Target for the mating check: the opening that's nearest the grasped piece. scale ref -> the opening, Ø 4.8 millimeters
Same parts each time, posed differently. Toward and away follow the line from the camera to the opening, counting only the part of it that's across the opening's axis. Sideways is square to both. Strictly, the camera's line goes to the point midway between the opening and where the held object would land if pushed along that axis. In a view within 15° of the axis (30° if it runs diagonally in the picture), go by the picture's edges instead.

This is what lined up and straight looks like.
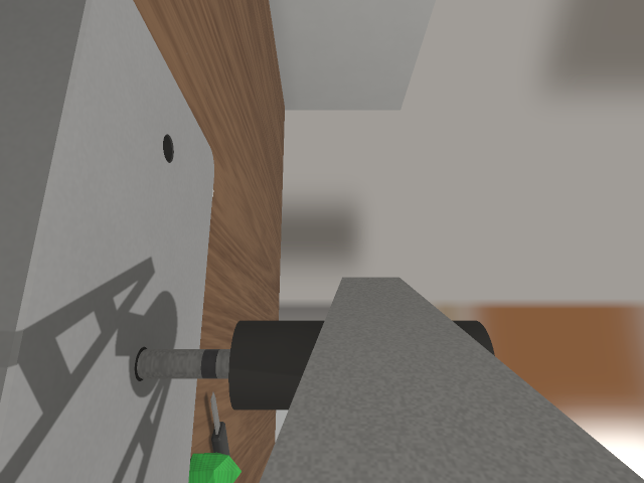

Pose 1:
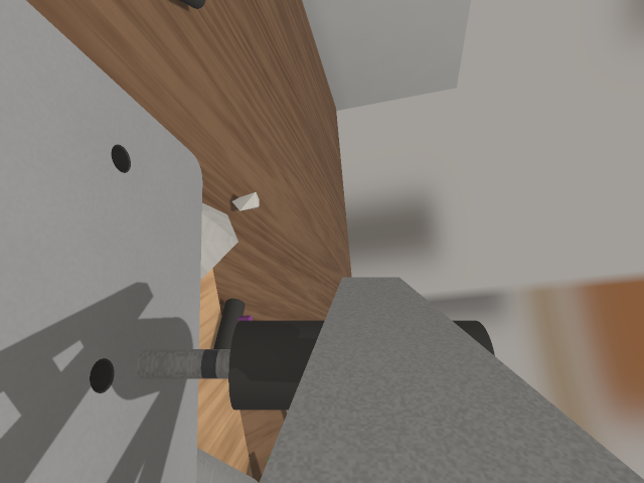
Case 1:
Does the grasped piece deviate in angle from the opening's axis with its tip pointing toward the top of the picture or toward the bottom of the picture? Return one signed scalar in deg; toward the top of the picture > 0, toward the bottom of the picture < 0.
4
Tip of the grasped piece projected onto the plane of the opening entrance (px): x=108, y=366
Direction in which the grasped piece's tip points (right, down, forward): [-1.00, 0.00, 0.00]

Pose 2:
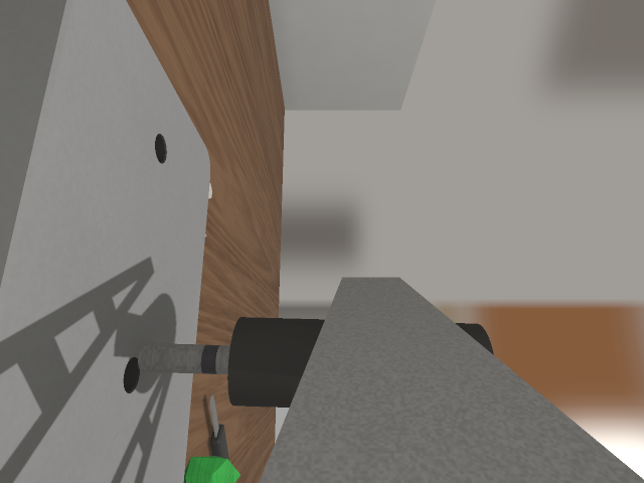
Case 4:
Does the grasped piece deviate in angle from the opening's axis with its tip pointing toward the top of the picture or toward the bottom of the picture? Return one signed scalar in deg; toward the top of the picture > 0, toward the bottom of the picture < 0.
2
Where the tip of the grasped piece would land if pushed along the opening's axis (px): x=143, y=357
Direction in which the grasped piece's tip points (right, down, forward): [-1.00, -0.02, 0.02]

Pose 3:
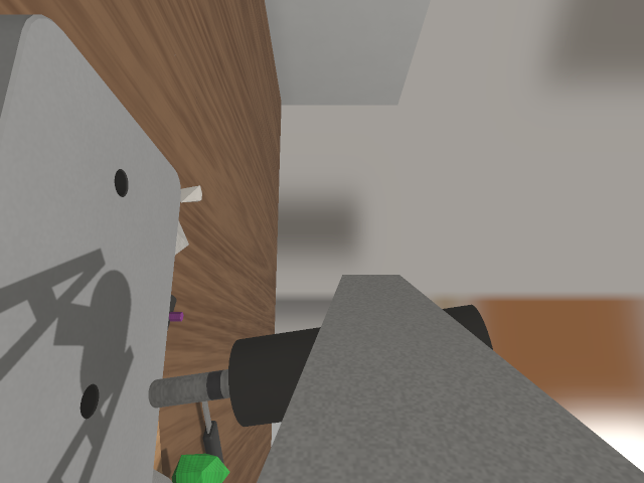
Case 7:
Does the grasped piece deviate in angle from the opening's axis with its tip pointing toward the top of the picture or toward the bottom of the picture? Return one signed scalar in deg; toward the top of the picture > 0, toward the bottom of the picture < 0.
-7
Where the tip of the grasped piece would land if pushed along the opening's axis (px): x=95, y=393
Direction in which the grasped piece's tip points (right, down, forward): [-0.98, 0.17, 0.08]

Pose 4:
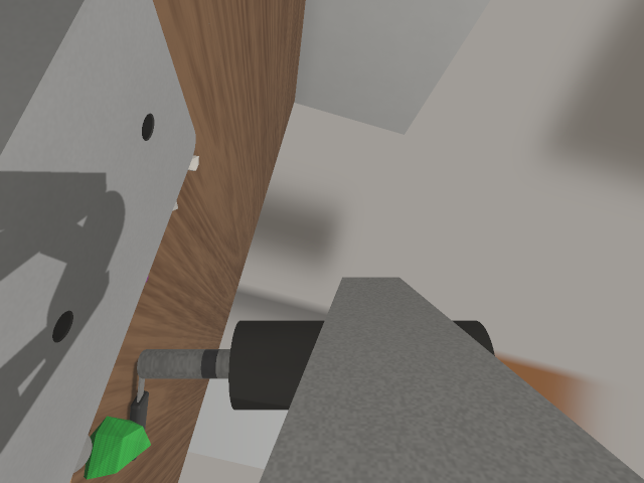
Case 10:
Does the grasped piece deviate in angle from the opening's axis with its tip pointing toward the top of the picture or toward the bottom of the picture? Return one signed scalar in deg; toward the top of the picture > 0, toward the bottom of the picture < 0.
-13
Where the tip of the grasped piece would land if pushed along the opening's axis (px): x=51, y=341
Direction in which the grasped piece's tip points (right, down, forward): [-1.00, 0.00, 0.00]

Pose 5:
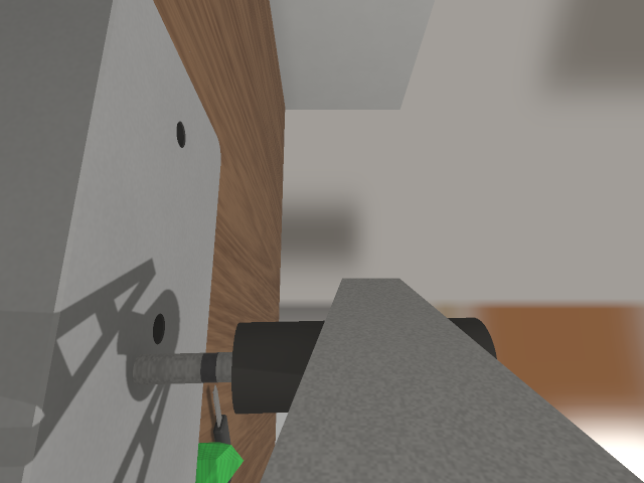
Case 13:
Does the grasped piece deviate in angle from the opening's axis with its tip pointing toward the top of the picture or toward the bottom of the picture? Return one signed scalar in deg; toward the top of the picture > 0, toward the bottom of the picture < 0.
-1
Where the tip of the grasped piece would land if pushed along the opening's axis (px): x=136, y=369
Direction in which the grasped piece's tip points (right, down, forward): [-1.00, 0.01, -0.06]

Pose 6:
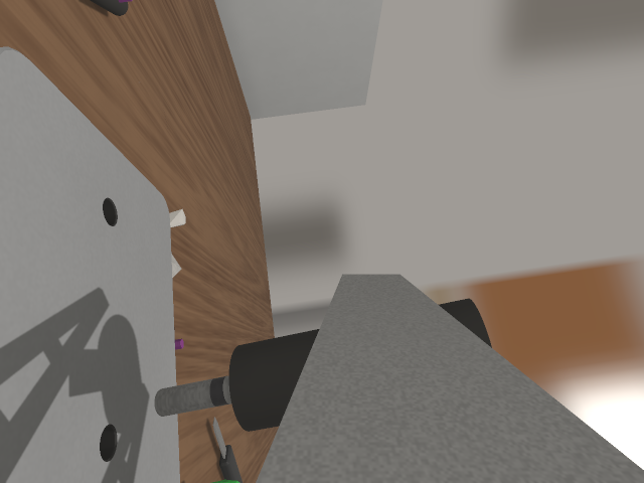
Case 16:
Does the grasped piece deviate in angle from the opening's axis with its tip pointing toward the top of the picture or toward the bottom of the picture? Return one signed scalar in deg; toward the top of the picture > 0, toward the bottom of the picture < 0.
-2
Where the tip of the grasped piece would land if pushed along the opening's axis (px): x=123, y=408
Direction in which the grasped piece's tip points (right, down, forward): [-0.97, 0.22, 0.12]
